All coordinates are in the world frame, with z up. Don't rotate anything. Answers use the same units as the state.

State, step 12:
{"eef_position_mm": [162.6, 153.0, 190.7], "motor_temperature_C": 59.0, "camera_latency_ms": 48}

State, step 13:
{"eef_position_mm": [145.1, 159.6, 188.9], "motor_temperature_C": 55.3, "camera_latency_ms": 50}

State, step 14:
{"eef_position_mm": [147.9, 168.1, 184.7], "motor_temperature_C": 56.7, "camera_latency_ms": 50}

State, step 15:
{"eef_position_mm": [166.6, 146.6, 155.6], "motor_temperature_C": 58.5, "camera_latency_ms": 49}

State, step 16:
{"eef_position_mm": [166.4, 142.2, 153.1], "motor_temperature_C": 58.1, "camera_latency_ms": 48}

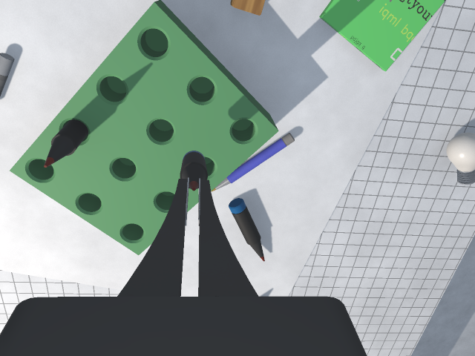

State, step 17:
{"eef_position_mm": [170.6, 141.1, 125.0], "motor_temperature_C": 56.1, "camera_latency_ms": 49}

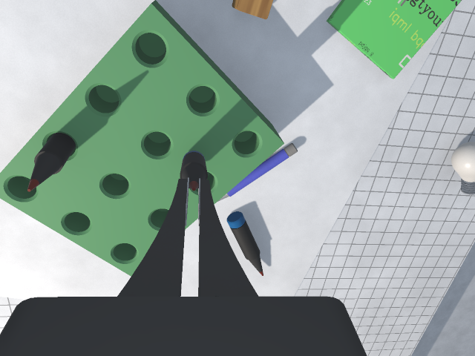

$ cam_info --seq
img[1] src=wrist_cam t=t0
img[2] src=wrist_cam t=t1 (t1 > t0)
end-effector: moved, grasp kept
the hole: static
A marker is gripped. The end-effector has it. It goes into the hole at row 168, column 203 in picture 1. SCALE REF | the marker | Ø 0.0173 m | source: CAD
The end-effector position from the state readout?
[170.6, 141.1, 125.0]
